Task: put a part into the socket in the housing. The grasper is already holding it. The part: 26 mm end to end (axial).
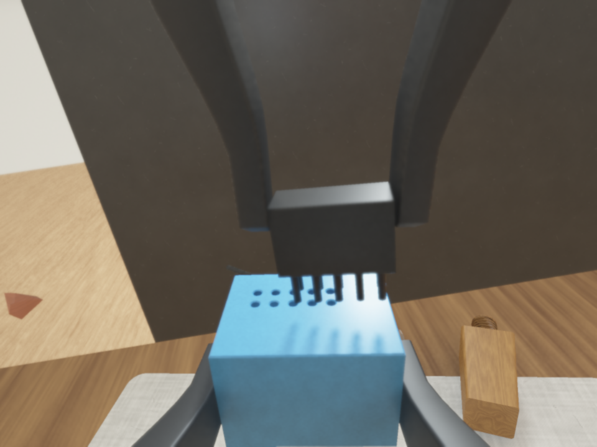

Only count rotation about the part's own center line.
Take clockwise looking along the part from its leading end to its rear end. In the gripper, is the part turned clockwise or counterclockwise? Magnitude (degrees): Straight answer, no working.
counterclockwise, 5°
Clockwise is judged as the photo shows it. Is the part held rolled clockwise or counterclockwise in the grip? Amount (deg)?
clockwise, 5°
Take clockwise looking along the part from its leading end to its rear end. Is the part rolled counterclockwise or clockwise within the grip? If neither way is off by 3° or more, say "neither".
counterclockwise
